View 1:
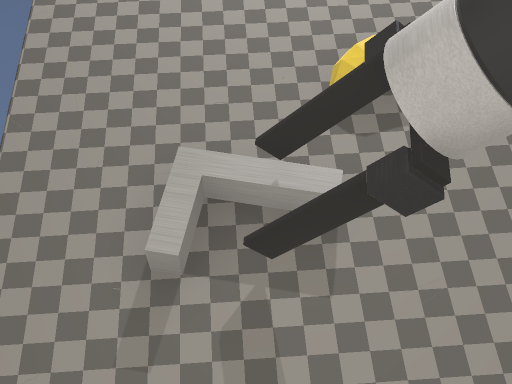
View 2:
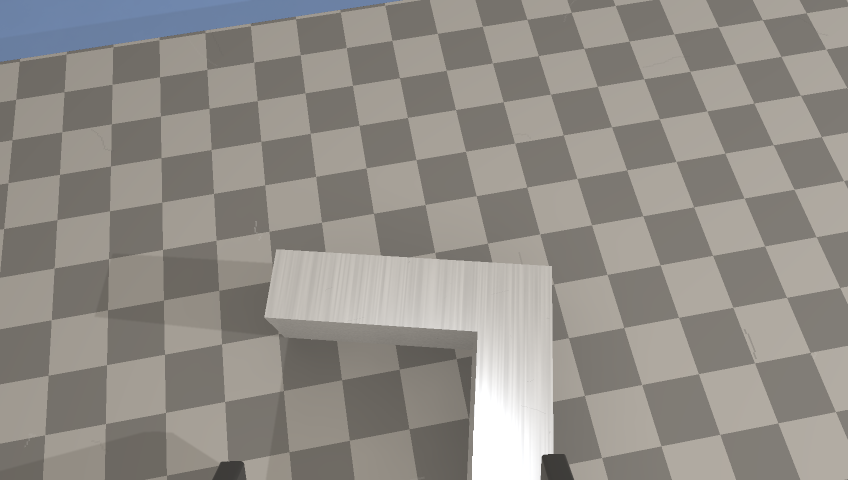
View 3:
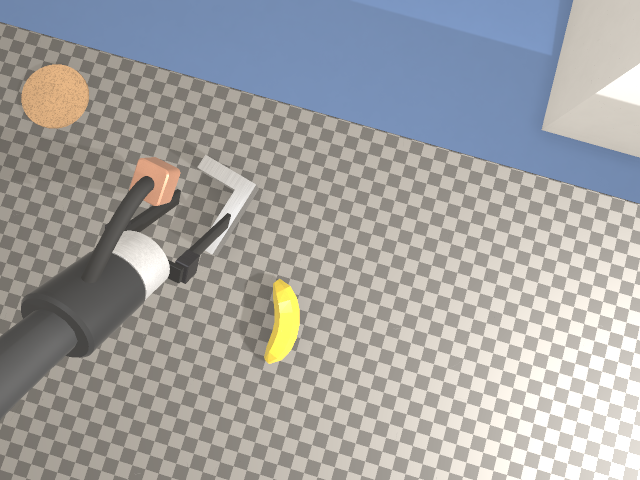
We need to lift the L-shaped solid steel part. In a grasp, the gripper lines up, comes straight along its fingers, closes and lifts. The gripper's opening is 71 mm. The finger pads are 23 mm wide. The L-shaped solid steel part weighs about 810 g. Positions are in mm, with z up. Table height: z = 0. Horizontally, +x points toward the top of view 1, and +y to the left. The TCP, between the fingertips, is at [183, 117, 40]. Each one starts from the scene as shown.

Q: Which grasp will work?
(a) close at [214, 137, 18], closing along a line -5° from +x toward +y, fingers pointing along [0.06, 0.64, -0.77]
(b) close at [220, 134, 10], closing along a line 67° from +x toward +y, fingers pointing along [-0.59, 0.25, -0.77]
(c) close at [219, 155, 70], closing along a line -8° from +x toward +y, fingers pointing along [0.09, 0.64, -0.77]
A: (a)

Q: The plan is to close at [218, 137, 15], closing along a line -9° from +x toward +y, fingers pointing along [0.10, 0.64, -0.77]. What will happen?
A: It's held firmly, and lifts cleanly.

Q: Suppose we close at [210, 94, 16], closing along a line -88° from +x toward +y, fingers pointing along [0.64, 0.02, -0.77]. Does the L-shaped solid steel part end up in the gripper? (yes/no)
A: no

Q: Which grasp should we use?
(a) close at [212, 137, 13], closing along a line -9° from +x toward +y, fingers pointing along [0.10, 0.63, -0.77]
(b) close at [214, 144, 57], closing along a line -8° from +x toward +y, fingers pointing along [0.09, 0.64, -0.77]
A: (a)

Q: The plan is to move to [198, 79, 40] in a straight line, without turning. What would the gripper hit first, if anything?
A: Nothing

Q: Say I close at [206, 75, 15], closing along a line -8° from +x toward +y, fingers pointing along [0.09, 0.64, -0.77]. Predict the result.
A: It swings in the fingers, since they grip too far from its center of mass.

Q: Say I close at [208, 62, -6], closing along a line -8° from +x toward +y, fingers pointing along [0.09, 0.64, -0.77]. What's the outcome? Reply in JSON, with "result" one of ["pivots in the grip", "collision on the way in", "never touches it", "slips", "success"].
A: {"result": "collision on the way in"}
